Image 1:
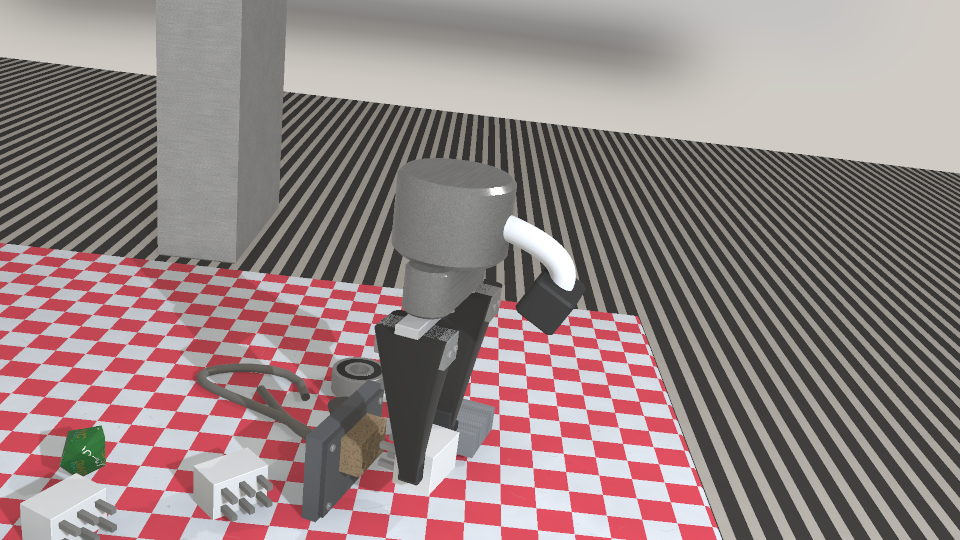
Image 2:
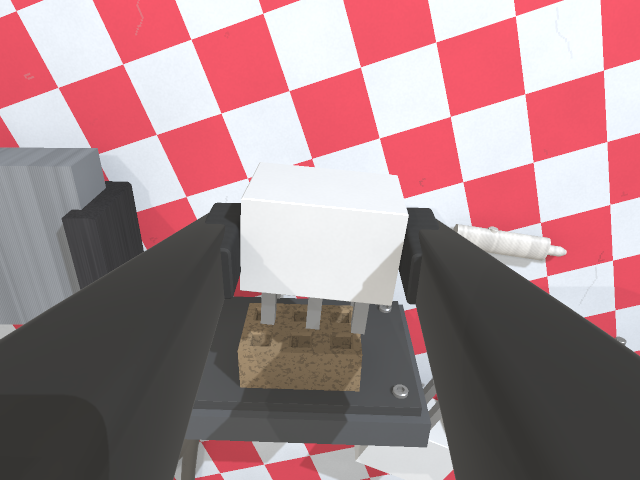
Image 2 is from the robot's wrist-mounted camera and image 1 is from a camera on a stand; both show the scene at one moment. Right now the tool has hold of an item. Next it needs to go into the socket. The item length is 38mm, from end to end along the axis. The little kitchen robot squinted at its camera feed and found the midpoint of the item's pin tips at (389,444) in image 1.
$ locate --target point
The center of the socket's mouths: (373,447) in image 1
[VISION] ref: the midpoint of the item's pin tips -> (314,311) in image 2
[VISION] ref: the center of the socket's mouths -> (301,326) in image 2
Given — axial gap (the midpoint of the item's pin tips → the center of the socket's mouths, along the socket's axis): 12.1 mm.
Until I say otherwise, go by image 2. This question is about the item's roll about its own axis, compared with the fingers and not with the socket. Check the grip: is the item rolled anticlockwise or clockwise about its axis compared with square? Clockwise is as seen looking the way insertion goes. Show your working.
Across its leading end, its midline runs from (265,306) to (363,316)
Square in the fingers, that would run from (264,307) to (363,315)
So it's rolled about 2° clockwise
=> clockwise
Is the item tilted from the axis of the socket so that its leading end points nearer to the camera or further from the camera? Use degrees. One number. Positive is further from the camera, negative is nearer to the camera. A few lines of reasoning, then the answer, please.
Leading end at (314,311)
30 mm back along its center line: (323,214)
If it were straight, that would be at (316,213)
The difference has a component of 0.3 px nearer to the camera
At about 1.68 px/mm, that's 0.3 / 1.68 = 0.2 mm
Its tail end leans asin(0.2 / 30) = 0° that way
=> 0
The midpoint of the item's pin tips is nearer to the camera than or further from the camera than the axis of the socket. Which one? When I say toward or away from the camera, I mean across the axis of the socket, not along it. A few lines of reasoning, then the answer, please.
Image 2: leading end at (314,311), socket at (301,326)
Image 1: leading end at (389,444), socket at (373,447)
Let g be the gap along the axis, d the offset away from image 2's camera, and s the offset to the right in image 2
s ≈ 3.6 mm
In image 2 it looks 4.3 mm out along the axis: 0.78 g + 0.62 d - 0.01 s = 4.3
In image 1 it looks -4.7 mm across the axis (down is positive): 0.81 d + 0.59 s = -4.7
Solving: g = 12.3 mm, d = -8.4 mm
=> nearer
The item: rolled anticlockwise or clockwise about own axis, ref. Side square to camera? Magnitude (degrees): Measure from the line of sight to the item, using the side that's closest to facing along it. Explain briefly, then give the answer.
Across its leading end, its midline runs from (265,306) to (363,316)
Square to the camera, that would run from (265,306) to (363,316)
So it's rolled about 0°
=> 0°
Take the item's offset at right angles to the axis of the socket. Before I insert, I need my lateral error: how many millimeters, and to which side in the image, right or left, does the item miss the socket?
3.6 mm, right
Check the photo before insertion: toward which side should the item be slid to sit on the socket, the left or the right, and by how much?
The left, 3.6 mm
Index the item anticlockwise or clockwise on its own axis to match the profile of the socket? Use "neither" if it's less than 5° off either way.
neither
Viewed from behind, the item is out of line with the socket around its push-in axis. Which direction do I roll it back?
Counterclockwise
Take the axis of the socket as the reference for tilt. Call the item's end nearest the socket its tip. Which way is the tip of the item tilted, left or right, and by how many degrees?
Left, 4 degrees
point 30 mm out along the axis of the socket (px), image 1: (417,461)
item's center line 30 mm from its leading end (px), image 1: (433,459)
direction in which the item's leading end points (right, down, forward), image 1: [-0.91, -0.24, 0.33]
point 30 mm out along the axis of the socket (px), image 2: (302,240)
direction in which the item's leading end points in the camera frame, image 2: [-0.08, 0.89, 0.46]
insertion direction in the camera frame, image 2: [-0.02, 0.89, 0.45]
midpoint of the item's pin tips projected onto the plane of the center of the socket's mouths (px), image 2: (313,345)
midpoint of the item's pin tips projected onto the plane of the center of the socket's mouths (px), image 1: (371,439)
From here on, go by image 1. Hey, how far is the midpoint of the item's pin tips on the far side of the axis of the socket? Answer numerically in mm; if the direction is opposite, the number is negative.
-7.8
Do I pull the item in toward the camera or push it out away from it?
Push it out away from the camera, 7.8 mm.
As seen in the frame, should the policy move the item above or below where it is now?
Below
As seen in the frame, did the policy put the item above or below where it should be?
Above
